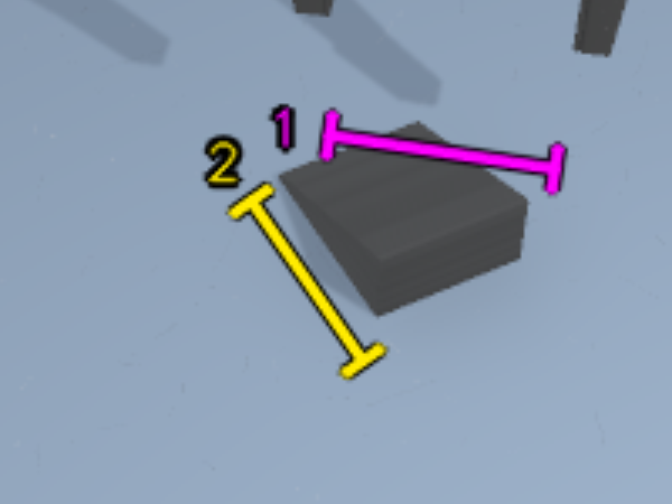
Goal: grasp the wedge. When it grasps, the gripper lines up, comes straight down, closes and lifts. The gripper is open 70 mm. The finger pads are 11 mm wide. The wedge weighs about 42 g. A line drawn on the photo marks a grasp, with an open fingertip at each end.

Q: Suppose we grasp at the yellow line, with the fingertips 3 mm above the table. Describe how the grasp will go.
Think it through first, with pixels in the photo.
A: Open fingertips: (251, 201) and (362, 360)
Way in: clear.
Between the pads: nothing. They close 7 mm to the side of it.
Answer: The fingers miss it, and close on air.
